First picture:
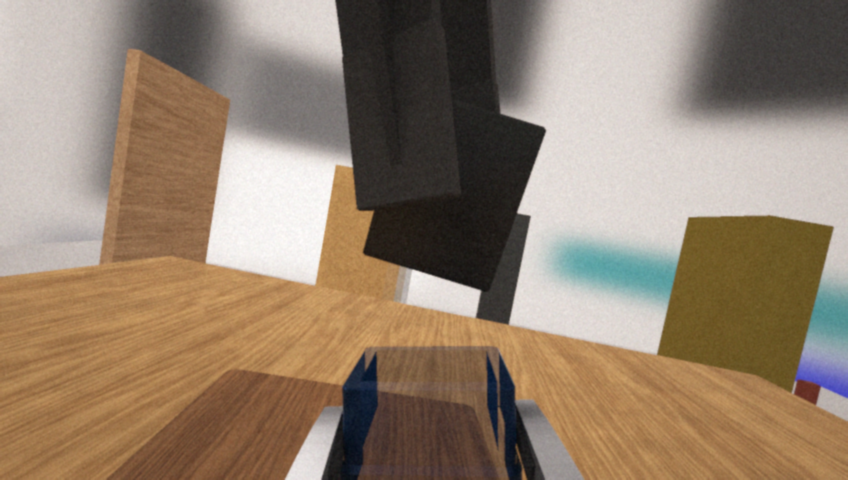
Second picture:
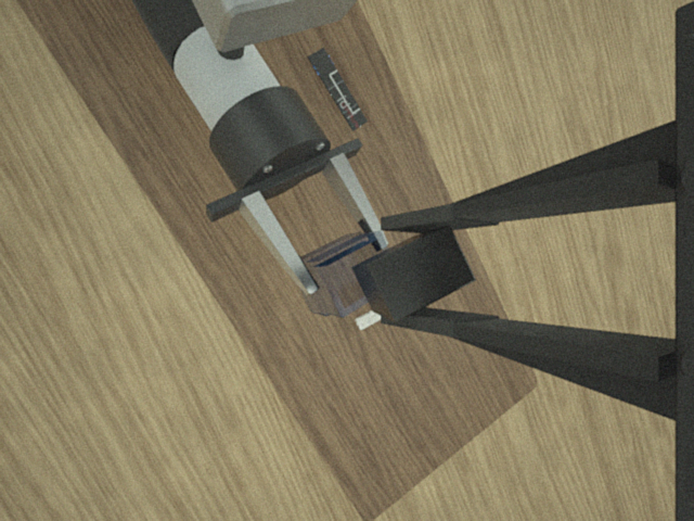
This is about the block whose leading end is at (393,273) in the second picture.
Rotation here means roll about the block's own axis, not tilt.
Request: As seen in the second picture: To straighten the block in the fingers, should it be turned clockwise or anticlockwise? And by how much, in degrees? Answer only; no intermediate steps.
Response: Clockwise, 26°
